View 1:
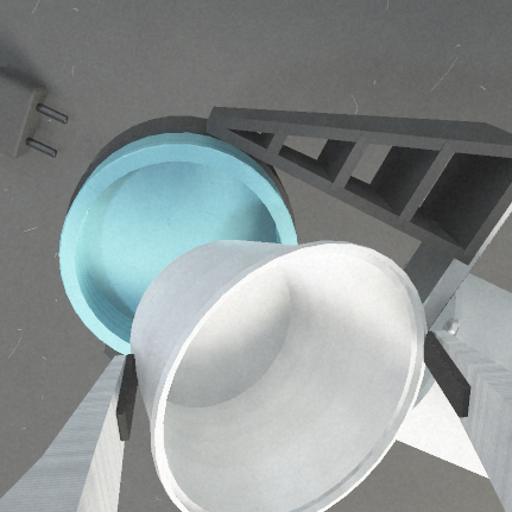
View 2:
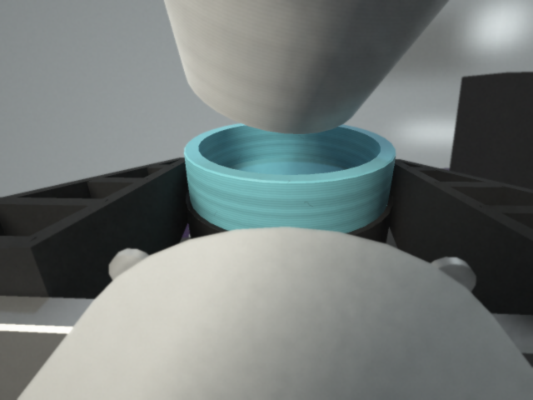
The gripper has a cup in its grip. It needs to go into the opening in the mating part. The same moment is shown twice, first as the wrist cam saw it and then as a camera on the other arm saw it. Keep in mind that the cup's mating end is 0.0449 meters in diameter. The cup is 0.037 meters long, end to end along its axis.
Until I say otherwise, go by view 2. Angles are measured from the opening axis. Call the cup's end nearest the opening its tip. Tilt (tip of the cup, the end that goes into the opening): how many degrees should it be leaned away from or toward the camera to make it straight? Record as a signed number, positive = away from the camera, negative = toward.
-24°

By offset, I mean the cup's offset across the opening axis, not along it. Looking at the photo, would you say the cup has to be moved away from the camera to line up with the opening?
Yes

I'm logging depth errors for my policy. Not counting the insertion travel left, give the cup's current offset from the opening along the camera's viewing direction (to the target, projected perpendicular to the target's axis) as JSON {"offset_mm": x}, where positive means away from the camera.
{"offset_mm": -12.1}

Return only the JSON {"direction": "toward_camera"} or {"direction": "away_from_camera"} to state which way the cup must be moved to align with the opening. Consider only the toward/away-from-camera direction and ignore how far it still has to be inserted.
{"direction": "away_from_camera"}

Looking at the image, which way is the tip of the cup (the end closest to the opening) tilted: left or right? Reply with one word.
left

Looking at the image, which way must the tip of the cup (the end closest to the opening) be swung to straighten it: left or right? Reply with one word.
right

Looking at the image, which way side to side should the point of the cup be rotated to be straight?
Right

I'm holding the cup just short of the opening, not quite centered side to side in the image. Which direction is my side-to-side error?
Leftward.
